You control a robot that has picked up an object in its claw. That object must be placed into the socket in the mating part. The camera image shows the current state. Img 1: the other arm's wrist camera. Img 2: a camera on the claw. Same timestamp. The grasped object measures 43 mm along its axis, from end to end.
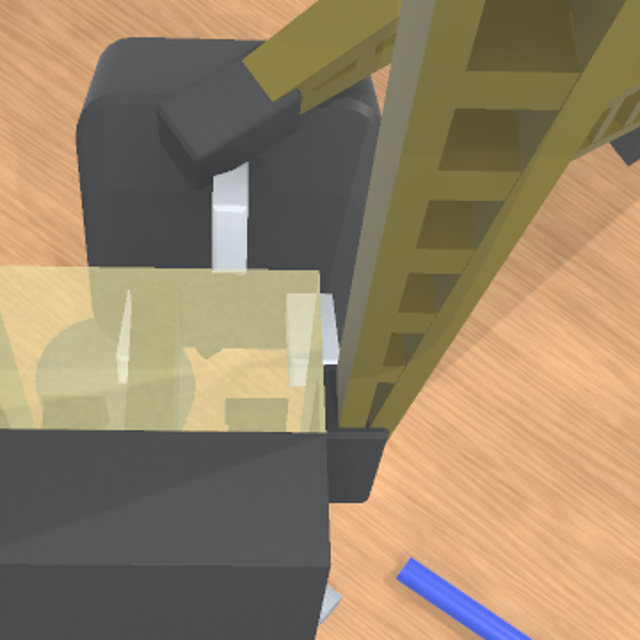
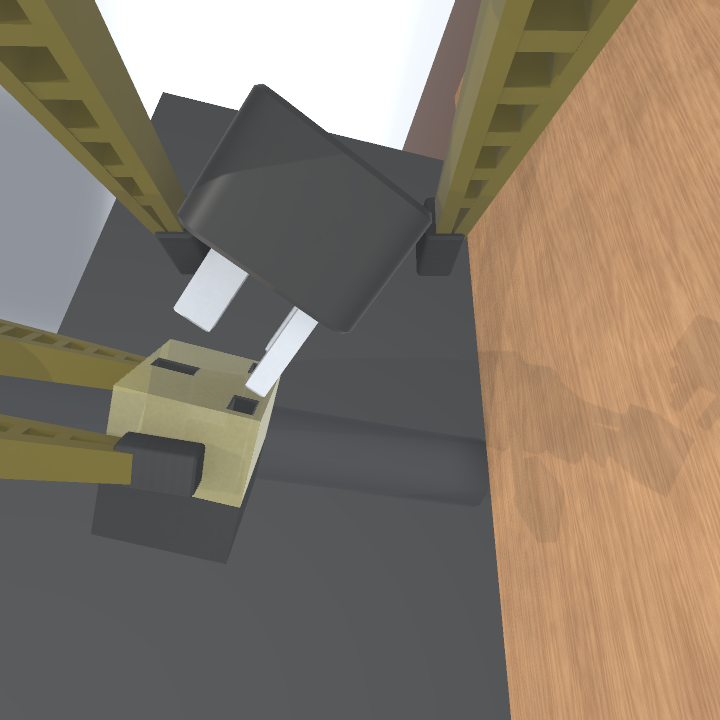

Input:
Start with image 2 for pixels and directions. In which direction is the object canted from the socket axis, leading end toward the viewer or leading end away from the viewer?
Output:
away
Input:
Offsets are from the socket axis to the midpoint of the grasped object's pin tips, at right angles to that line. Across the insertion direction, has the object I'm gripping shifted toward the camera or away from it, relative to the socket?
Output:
It has shifted toward the camera.
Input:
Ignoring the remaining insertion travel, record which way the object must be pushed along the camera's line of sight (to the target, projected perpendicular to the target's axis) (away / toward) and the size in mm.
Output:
Away, 8 mm
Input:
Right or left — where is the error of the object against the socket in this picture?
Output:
Right
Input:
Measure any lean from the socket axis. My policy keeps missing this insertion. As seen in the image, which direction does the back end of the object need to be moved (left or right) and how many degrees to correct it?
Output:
Left, 20 degrees
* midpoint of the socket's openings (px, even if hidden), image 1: (161, 359)
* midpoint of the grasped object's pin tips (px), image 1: (229, 303)
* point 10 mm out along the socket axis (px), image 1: (164, 290)
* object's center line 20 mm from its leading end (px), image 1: (230, 231)
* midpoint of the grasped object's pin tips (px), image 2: (225, 341)
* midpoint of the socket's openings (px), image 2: (210, 375)
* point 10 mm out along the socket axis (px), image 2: (219, 331)
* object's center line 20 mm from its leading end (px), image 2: (281, 258)
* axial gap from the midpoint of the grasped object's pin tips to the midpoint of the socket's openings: 11 mm
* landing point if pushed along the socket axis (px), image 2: (215, 390)
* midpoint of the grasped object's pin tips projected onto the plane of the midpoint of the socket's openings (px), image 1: (228, 377)
